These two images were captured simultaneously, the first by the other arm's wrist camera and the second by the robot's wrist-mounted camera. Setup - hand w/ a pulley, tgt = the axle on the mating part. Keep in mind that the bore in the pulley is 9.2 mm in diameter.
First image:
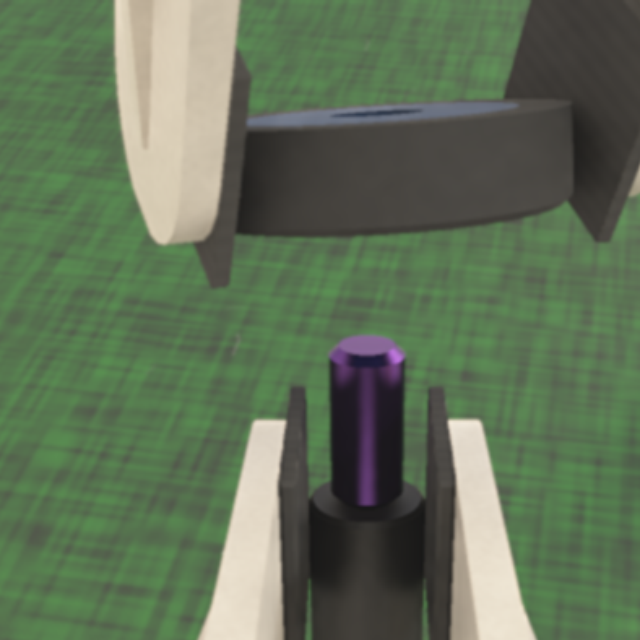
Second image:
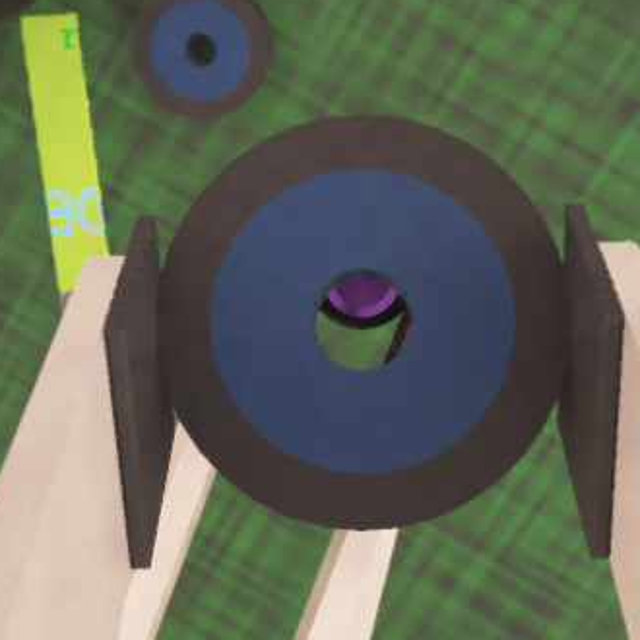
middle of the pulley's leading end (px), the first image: (382, 208)
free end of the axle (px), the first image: (367, 344)
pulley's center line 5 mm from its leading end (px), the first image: (379, 157)
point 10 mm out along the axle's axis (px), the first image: (367, 254)
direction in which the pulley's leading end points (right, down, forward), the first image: [0.06, 0.95, 0.30]
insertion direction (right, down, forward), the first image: [0.00, 0.91, 0.41]
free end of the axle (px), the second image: (361, 279)
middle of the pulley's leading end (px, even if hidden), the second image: (363, 325)
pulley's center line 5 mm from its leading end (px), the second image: (362, 322)
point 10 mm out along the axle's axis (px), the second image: (362, 282)
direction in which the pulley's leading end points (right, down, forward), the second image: [0.04, 0.13, 0.99]
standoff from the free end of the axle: 16 mm
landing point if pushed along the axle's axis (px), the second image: (363, 315)
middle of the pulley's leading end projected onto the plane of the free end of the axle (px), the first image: (381, 356)
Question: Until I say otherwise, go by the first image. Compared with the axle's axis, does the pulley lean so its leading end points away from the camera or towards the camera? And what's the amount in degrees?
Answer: towards, 7 degrees
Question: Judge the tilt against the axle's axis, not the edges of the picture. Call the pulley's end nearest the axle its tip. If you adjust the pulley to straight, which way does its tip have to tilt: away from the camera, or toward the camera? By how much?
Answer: Away from the camera, 7 degrees
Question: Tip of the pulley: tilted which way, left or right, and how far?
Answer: 4° to the right
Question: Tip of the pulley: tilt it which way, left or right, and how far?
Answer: 4° to the left
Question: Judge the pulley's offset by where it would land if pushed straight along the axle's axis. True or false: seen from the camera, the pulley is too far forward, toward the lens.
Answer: True
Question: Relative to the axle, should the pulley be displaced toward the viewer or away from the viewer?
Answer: Away from the viewer
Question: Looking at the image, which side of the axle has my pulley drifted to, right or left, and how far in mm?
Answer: Right, 2 mm
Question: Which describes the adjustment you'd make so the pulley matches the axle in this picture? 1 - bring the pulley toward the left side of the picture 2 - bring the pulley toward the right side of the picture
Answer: 1
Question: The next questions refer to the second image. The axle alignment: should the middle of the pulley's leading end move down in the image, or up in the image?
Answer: up
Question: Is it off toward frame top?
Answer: No
